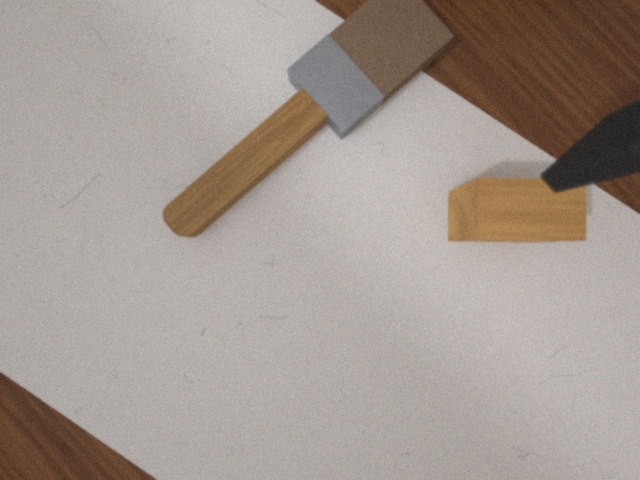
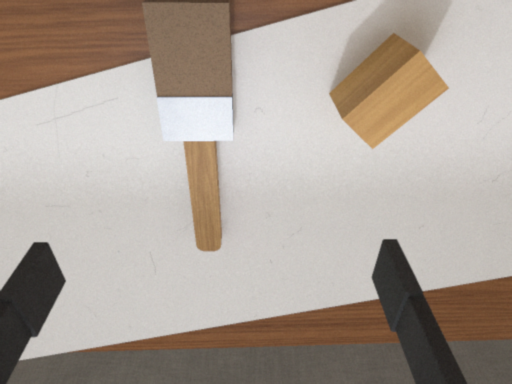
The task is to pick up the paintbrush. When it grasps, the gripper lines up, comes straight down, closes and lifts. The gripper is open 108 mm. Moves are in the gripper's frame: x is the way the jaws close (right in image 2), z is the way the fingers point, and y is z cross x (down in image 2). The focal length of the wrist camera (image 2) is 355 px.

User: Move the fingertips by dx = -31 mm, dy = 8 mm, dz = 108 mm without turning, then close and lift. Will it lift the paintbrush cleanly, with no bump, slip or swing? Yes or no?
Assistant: Yes

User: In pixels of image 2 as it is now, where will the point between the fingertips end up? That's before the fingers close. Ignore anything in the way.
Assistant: [178, 136]

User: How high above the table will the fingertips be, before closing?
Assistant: 5 mm

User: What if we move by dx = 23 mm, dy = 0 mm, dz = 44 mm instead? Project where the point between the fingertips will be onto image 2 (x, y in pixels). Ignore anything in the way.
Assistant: [276, 185]

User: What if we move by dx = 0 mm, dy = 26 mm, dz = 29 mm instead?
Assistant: [226, 253]

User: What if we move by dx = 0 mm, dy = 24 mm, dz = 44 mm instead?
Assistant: [227, 227]

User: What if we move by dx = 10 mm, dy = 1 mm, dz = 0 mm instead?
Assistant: [248, 262]

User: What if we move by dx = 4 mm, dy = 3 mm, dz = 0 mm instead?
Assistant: [229, 265]

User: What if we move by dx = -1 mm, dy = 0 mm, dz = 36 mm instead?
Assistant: [222, 197]

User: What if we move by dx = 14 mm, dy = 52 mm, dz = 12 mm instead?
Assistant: [256, 318]
